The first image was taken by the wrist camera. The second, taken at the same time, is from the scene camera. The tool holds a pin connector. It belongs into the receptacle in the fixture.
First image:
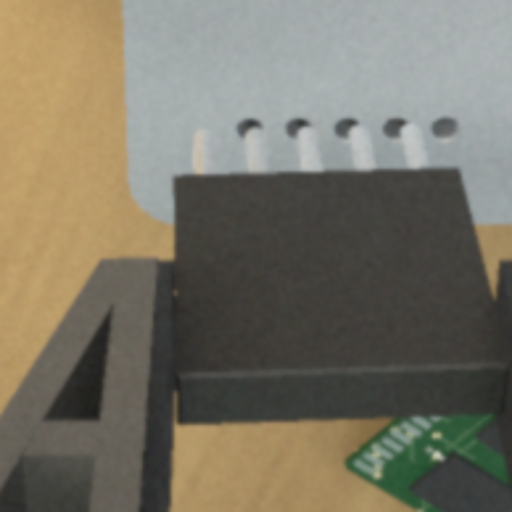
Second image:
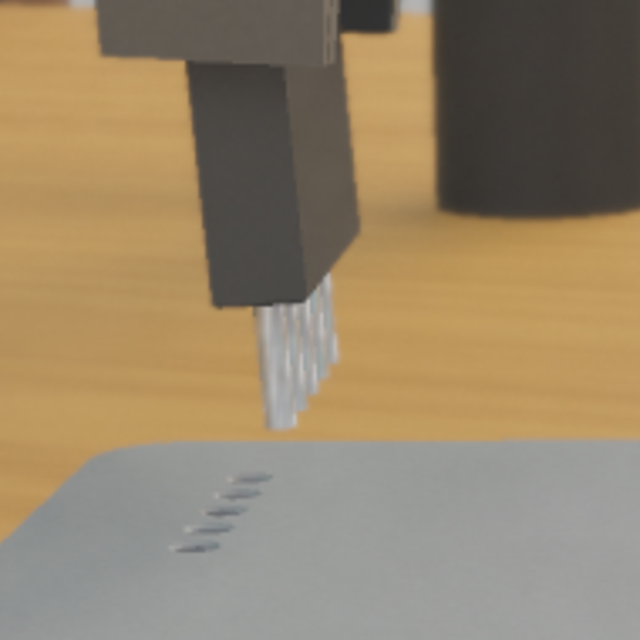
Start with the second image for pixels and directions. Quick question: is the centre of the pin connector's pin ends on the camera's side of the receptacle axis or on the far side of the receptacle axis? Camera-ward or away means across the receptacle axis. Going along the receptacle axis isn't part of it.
Far side
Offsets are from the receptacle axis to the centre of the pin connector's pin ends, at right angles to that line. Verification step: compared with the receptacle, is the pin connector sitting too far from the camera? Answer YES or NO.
YES
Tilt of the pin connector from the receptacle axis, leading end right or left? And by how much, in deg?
Right, 4°
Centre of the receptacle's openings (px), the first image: (347, 130)
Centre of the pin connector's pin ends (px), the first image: (307, 134)
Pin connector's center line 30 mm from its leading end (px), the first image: (340, 382)
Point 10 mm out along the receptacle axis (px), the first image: (356, 193)
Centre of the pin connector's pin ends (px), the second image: (303, 393)
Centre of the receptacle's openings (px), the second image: (223, 510)
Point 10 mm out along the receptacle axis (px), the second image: (217, 361)
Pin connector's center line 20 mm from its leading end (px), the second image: (272, 94)
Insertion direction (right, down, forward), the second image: [0.01, 0.98, 0.22]
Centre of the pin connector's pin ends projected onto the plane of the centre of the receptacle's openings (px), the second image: (307, 494)
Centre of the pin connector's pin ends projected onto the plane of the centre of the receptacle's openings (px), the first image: (302, 92)
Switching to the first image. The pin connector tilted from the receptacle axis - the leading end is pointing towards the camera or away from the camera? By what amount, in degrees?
Towards, 4°
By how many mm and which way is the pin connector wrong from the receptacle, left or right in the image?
4 mm left
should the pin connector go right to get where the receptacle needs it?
yes
